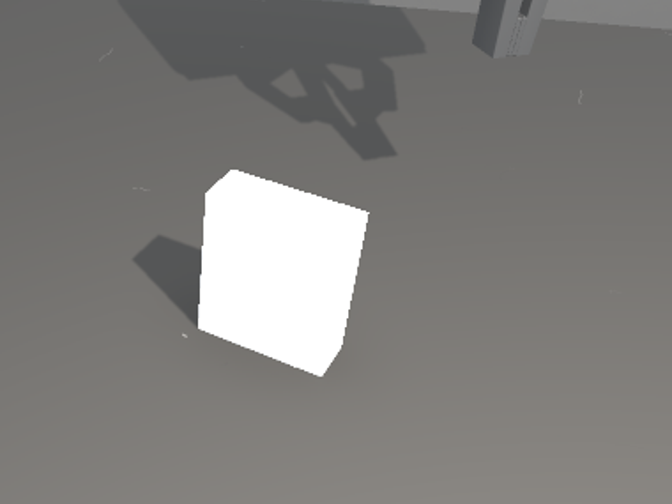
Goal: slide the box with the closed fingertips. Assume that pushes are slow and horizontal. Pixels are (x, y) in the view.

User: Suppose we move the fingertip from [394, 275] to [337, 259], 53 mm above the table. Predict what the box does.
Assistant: It slides along with almost no turn.
